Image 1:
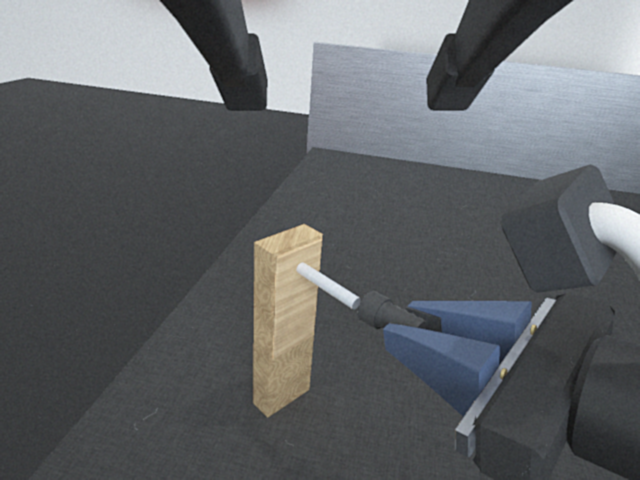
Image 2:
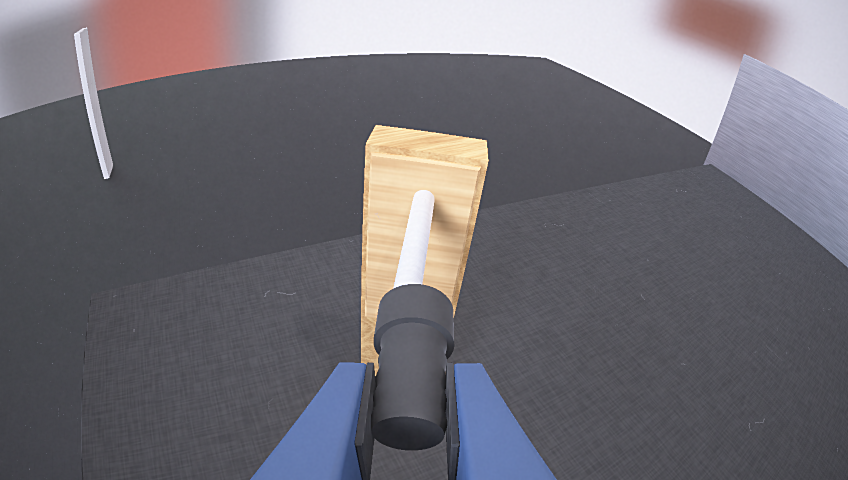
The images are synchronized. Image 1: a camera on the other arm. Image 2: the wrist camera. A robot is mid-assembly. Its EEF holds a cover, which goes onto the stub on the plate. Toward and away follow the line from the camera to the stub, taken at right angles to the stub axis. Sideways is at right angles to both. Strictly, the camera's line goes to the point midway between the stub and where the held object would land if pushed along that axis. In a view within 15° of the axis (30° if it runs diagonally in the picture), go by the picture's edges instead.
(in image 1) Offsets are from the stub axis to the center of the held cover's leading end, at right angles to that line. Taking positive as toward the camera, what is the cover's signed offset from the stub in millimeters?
-1.8 mm
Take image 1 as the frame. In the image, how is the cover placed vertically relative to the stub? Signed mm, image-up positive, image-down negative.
+2.5 mm
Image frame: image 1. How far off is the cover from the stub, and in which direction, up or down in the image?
2.5 mm up
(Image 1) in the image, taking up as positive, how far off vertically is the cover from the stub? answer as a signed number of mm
+2.5 mm
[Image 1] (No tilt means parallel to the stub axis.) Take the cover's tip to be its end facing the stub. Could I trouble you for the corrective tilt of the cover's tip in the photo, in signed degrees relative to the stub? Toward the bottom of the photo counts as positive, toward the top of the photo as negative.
-4°
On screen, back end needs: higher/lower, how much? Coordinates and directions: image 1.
Lower, 4°
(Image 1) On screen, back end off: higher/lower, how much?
Higher, 4°
